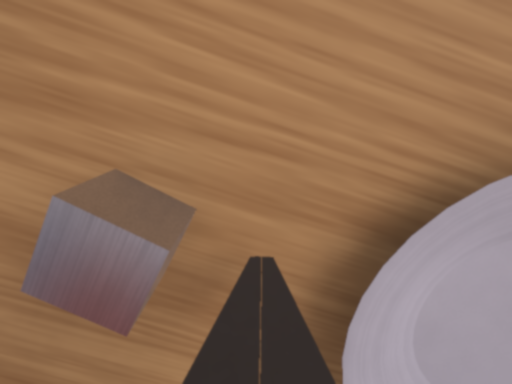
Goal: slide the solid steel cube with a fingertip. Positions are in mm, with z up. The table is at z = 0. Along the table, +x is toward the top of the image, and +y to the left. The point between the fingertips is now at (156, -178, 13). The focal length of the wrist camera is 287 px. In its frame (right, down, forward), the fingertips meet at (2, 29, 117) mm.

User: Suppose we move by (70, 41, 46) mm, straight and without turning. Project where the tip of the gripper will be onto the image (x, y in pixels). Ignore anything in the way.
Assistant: (43, 57)

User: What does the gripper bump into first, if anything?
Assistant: Nothing

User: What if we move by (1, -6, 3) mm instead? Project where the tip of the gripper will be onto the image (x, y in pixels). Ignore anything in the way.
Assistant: (277, 264)

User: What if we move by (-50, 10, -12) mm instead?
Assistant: (241, 338)

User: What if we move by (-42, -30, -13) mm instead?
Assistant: (323, 326)
